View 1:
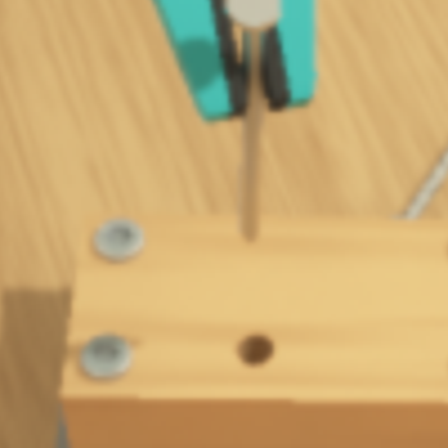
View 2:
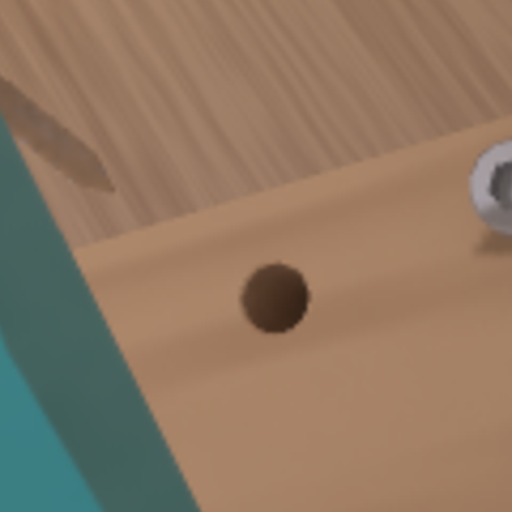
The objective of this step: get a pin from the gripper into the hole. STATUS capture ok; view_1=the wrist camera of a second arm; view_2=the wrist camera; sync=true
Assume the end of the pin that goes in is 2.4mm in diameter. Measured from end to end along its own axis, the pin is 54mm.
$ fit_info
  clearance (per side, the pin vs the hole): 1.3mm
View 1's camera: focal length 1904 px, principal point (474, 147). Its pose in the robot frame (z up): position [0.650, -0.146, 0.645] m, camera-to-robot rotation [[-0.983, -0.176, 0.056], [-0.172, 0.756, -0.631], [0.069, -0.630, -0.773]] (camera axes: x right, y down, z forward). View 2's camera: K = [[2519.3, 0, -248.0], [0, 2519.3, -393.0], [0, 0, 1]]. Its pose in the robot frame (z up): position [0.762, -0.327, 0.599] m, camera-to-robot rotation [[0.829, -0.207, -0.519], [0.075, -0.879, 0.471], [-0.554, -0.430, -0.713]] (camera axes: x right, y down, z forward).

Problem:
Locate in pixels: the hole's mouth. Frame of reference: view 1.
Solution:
(254, 349)

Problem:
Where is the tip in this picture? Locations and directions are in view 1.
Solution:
(250, 244)

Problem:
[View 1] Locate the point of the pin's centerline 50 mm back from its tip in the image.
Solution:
(253, 24)

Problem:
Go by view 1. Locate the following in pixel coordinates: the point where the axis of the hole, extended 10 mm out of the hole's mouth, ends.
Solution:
(253, 307)

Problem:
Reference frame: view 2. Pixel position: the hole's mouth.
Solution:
(274, 297)

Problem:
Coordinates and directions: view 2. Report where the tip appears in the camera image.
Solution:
(112, 191)

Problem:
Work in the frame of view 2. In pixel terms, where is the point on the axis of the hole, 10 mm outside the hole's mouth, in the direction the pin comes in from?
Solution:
(216, 263)

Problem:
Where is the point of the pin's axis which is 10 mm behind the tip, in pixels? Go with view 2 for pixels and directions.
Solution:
(32, 125)

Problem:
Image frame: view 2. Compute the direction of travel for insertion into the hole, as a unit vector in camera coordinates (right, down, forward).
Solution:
[0.55, 0.43, 0.71]

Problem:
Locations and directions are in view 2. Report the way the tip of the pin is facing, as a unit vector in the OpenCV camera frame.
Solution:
[0.59, 0.55, 0.59]

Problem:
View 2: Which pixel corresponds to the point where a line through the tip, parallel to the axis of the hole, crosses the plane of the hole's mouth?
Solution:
(271, 284)

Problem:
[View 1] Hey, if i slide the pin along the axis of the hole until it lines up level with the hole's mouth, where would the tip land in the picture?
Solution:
(254, 355)

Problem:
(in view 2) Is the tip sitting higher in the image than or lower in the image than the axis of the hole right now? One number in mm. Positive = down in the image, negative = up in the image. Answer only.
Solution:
-0.7

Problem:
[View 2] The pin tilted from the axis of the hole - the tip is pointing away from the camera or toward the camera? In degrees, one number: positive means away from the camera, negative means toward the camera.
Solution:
-8

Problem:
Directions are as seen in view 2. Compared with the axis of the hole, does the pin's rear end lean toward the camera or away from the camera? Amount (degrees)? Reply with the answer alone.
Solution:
away, 8 deg

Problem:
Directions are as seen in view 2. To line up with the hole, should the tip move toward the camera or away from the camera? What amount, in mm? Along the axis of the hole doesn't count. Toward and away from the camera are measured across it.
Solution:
toward, 0.7 mm

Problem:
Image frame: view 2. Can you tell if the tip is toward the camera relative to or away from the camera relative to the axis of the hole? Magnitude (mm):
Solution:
away, 0.7 mm

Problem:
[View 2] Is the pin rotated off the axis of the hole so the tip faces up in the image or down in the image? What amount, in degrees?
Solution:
down, 6 deg
